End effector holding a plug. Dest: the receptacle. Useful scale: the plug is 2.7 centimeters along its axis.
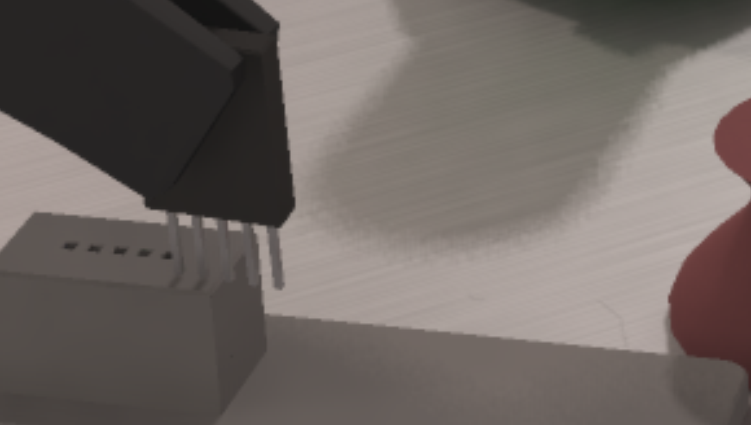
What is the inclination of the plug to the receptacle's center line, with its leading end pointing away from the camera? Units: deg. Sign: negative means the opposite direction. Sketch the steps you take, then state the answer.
Leading end at (229, 279)
10 mm back along its center line: (218, 190)
If it were straight, that would be at (220, 184)
The difference has a component of 4.8 px closer to the camera
At about 4.76 px/mm, that's 4.8 / 4.76 = 1.0 mm
Its top leans asin(1.0 / 10) = 6° that way, so its leading end points farther from the camera
Answer: 6
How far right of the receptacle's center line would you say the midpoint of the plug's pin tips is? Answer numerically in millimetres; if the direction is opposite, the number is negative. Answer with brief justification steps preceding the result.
Leading end at (229, 279), receptacle at (119, 250)
Gap along the axis ≈ 0.3 mm
Pushed straight in, it lands at (229, 282)
Its miss has a component of 106.6 px right
Scale that way ≈ 10.62 px/mm
Offset = 106.6 / 10.62 = 10.0 mm
Answer: 10.0
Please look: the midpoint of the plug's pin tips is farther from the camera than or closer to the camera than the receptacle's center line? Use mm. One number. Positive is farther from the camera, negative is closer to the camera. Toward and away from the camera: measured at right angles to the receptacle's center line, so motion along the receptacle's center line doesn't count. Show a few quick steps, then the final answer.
Leading end at (229, 279), receptacle at (119, 250)
Gap along the axis ≈ 0.3 mm
Pushed straight in, it lands at (229, 282)
Its miss has a component of 42.2 px closer to the camera
Scale that way ≈ 4.83 px/mm
Offset = 42.2 / 4.83 = 8.7 mm
Answer: -8.7
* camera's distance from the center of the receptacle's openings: 35.4 cm
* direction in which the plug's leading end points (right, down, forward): [0.04, 0.83, 0.56]
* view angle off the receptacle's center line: 63°
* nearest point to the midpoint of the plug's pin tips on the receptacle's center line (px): (119, 247)
